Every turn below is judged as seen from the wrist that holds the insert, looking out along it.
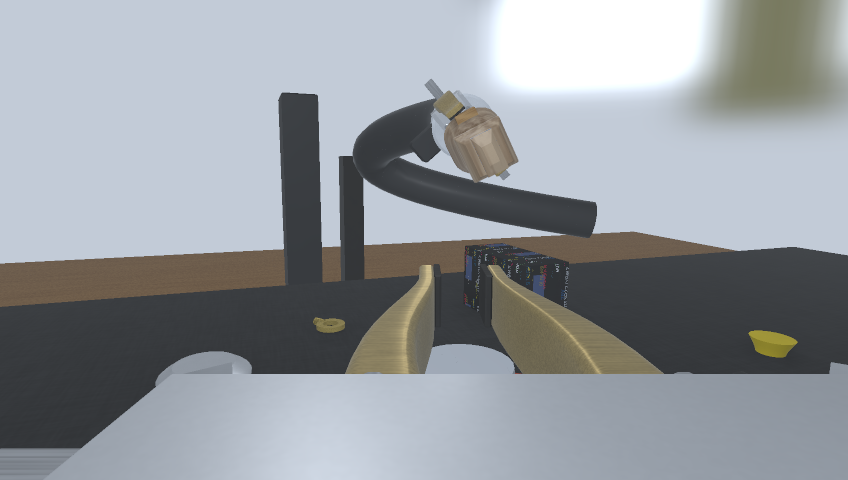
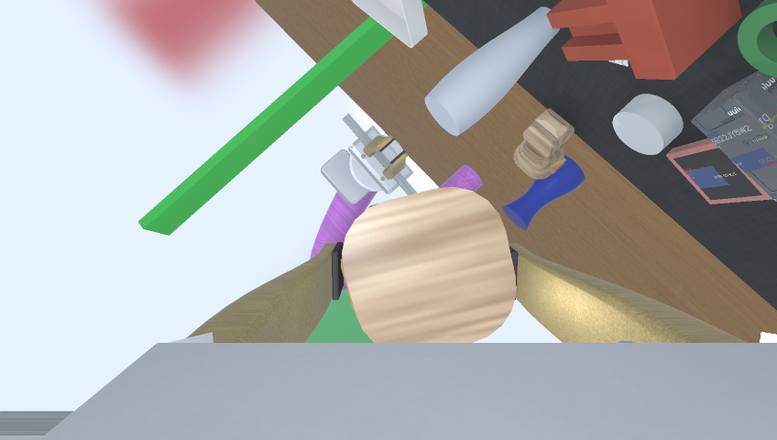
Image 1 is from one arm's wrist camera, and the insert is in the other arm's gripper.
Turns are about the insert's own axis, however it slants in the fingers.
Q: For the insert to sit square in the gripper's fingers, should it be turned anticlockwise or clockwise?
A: Clockwise

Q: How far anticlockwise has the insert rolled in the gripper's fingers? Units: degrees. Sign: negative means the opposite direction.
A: 14
